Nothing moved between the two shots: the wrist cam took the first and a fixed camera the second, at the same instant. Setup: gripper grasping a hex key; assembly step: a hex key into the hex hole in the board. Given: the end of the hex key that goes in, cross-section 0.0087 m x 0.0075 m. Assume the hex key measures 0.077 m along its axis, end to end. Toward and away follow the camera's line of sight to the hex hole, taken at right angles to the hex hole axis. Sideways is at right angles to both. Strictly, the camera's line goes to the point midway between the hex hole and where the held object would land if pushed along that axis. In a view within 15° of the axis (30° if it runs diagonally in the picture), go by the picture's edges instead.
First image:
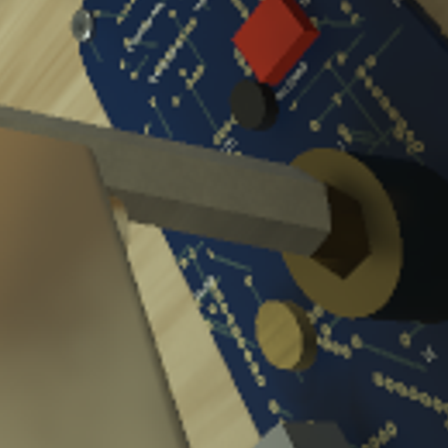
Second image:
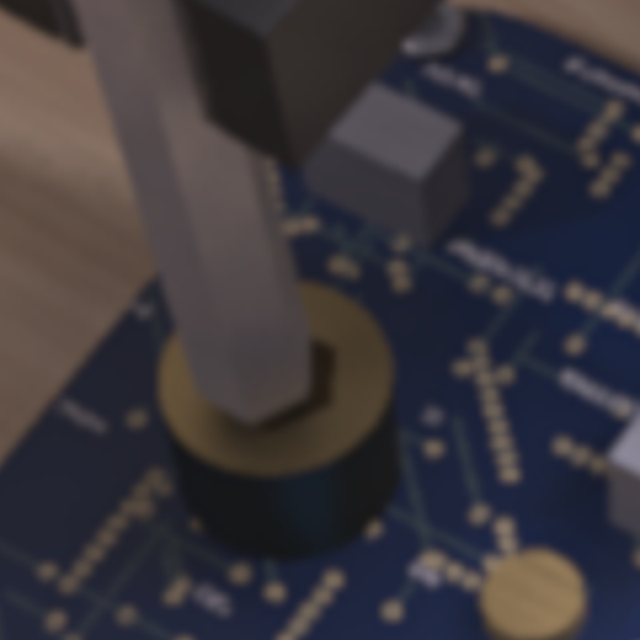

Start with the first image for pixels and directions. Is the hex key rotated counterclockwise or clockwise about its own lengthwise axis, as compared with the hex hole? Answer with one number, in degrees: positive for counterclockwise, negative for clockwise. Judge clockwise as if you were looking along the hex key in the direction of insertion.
0.0

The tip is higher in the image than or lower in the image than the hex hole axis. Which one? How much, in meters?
0.0014 m higher

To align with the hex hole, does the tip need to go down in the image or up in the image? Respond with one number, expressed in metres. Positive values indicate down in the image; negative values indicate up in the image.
0.0014

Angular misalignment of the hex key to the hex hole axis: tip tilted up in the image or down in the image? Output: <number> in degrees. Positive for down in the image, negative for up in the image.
4.1

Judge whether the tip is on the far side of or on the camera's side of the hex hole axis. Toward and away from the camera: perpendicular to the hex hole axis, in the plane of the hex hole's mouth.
far side

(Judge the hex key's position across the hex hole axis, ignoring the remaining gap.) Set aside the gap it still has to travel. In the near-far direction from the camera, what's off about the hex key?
It's too far from the camera.

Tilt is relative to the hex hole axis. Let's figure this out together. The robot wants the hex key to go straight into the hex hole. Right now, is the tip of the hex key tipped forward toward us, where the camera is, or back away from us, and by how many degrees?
Forward toward us, 9.9 degrees.

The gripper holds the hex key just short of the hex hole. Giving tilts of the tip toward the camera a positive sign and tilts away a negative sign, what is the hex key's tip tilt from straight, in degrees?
+9.9°
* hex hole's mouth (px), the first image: [333, 229]
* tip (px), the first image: [308, 212]
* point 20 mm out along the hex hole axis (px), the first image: [184, 213]
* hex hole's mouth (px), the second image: [275, 375]
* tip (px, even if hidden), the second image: [254, 368]
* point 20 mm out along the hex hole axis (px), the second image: [246, 203]
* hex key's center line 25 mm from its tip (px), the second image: [210, 209]
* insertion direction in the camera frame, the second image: [0.03, 0.52, 0.85]
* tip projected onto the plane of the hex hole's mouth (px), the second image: [258, 389]
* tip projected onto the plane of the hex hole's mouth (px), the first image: [327, 214]

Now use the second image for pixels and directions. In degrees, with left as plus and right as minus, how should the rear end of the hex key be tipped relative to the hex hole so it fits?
-2.4°

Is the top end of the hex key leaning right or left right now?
Left
